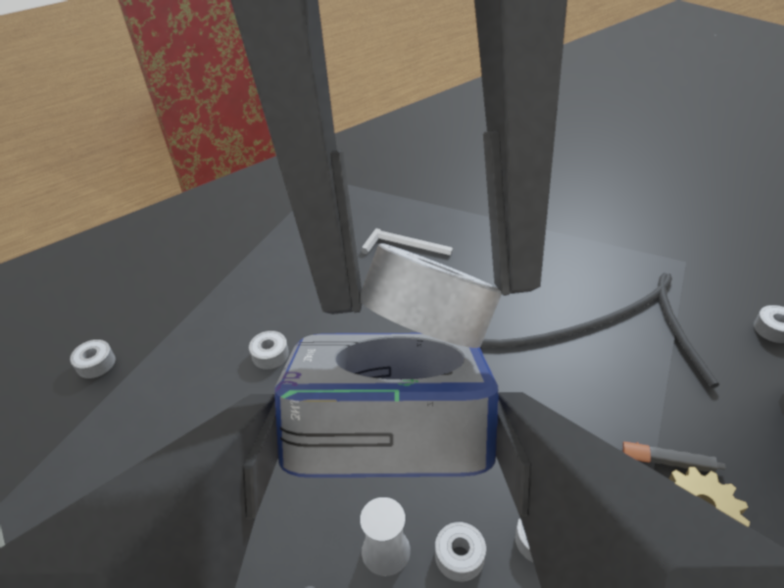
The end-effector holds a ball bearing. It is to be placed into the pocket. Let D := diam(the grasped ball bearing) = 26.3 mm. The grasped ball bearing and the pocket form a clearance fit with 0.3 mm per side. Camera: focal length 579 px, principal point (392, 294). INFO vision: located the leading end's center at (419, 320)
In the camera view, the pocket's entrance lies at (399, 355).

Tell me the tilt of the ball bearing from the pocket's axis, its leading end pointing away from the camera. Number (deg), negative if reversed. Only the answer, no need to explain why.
-6
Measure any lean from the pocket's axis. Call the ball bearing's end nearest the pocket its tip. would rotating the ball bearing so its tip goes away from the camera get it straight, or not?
yes
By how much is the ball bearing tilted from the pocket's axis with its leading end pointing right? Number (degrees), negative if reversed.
-21
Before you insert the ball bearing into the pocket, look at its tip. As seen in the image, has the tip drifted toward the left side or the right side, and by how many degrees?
The left side, 21 degrees
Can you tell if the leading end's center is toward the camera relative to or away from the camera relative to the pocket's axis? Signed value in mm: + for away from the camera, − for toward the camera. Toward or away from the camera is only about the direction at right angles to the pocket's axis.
-3.2
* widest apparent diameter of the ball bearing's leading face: 130 px
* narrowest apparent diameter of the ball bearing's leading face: 20 px
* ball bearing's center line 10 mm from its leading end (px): (437, 274)
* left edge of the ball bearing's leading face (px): (358, 297)
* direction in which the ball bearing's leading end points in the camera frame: [-0.36, 0.93, 0.12]
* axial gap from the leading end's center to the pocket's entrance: 8.5 mm
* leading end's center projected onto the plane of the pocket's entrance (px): (419, 361)
